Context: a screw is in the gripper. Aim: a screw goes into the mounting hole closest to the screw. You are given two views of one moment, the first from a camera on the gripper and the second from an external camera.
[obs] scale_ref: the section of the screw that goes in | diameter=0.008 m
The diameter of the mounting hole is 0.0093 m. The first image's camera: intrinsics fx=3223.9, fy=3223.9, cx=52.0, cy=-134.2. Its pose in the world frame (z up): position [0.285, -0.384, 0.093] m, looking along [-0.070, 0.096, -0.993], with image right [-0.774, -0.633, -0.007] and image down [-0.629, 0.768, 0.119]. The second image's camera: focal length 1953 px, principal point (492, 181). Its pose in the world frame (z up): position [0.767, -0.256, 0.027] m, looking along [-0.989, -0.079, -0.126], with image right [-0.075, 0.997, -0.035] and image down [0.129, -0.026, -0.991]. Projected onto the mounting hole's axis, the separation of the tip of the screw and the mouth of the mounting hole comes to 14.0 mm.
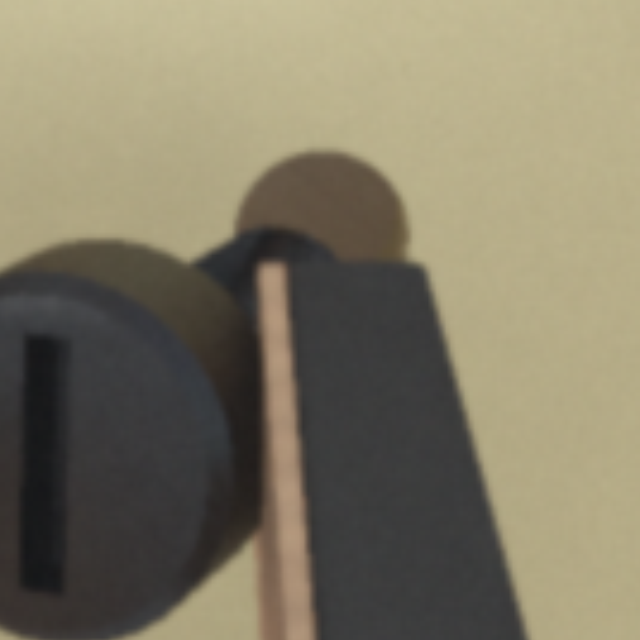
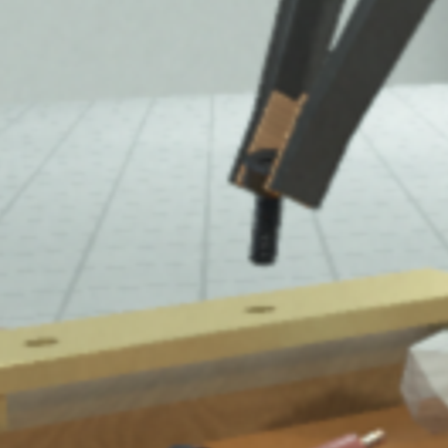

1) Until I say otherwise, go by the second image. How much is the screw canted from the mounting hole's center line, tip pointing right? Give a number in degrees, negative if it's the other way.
-8.3
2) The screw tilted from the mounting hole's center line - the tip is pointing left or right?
Left
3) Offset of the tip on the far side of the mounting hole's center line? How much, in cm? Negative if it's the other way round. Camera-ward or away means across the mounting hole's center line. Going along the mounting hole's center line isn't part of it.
-0.27
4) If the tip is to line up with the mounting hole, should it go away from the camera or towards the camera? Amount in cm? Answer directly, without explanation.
Away, 0.27 cm
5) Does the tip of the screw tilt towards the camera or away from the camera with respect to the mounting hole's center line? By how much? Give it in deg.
Away, 19.8 deg
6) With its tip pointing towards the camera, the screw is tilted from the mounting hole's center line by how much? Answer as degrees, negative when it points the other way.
-19.8
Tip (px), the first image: (280, 303)
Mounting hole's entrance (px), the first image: (321, 236)
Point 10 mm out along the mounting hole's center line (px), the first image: (337, 283)
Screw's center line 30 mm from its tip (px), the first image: (50, 460)
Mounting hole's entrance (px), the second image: (259, 309)
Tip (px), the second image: (262, 260)
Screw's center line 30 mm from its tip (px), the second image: (274, 161)
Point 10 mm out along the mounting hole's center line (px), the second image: (257, 273)
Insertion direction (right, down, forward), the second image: [0.04, 0.99, 0.13]
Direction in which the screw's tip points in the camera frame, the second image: [-0.15, 0.89, 0.43]
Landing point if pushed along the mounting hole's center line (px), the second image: (265, 311)
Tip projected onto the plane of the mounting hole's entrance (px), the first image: (263, 235)
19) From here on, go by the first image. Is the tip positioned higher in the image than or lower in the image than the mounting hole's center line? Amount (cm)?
0.00 cm
